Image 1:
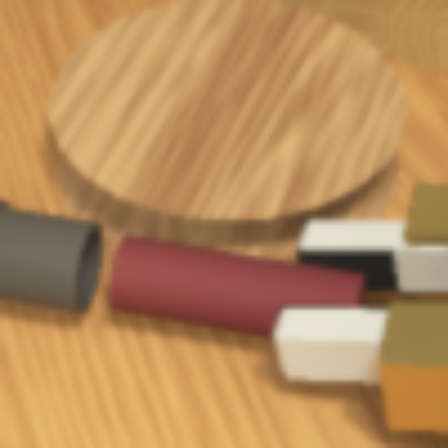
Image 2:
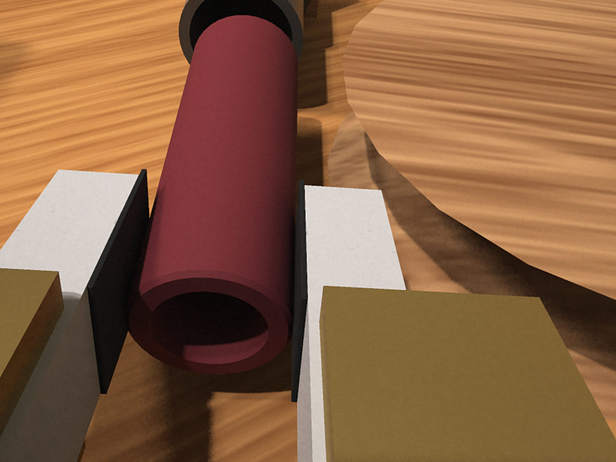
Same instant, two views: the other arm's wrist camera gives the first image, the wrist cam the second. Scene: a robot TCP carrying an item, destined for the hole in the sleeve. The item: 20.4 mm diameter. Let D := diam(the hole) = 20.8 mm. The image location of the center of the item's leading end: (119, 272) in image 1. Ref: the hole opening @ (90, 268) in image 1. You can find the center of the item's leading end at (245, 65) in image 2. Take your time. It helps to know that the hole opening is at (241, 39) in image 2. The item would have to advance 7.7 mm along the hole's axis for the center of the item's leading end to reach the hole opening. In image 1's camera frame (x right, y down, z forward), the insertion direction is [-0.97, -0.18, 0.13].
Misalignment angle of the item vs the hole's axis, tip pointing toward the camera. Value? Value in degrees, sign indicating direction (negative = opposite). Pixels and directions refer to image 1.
0
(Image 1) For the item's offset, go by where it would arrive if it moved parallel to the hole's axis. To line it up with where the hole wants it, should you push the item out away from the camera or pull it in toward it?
Pull in
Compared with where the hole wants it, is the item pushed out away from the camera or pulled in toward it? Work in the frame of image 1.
Pushed out
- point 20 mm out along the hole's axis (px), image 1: (163, 281)
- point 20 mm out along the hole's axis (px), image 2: (232, 93)
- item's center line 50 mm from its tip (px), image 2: (220, 249)
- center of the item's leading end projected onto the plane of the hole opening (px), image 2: (248, 45)
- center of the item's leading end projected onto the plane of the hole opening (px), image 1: (92, 268)
